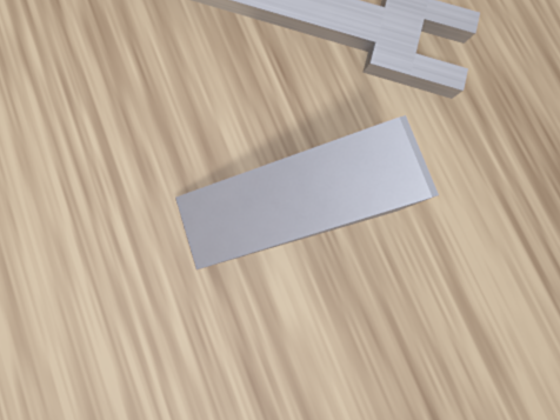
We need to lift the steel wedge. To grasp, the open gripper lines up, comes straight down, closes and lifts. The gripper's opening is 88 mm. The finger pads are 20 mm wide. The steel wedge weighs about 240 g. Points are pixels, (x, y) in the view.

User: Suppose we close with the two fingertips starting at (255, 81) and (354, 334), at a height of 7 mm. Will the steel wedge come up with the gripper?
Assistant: Yes.
